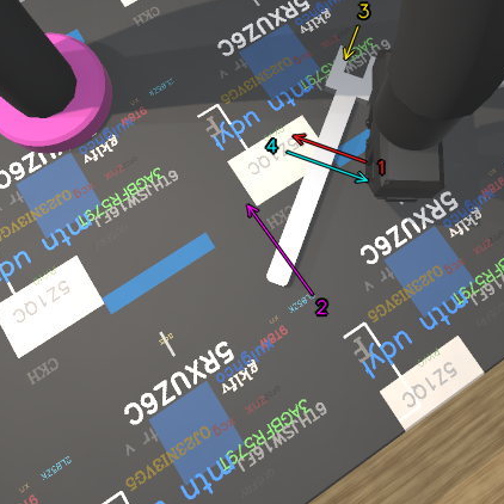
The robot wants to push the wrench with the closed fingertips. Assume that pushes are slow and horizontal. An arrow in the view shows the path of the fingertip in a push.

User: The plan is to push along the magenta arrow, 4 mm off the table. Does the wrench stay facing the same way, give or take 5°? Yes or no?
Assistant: No
